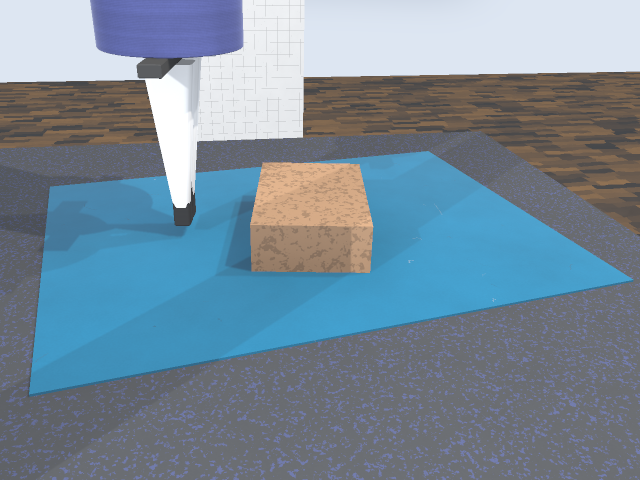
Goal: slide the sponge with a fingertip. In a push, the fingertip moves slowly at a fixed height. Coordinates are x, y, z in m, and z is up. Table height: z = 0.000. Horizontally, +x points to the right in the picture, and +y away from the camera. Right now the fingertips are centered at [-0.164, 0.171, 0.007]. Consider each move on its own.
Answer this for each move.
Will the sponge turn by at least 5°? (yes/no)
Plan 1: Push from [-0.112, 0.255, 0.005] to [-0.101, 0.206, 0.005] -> no
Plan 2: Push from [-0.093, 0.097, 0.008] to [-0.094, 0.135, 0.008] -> no
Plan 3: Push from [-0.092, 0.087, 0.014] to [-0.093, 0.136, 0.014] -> no
